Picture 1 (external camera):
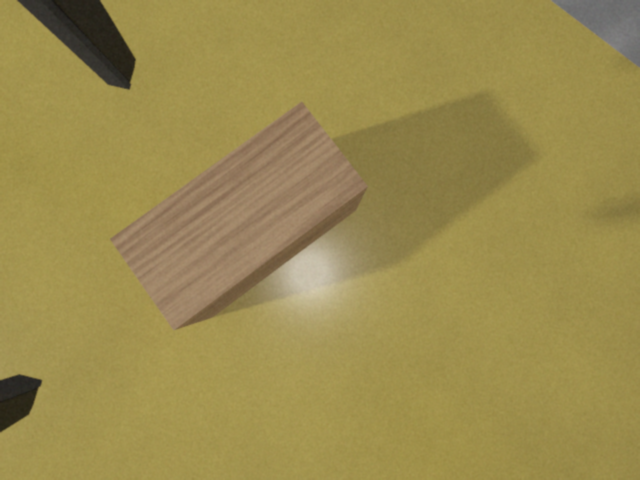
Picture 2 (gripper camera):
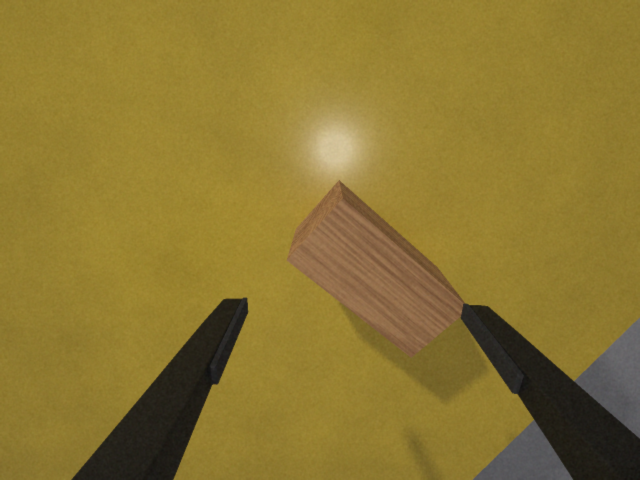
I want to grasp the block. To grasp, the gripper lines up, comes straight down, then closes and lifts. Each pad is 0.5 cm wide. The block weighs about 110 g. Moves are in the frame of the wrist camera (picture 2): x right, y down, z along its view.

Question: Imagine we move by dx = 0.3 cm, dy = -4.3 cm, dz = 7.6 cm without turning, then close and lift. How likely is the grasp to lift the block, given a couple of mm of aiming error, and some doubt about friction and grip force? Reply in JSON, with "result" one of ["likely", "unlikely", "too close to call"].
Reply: {"result": "unlikely"}
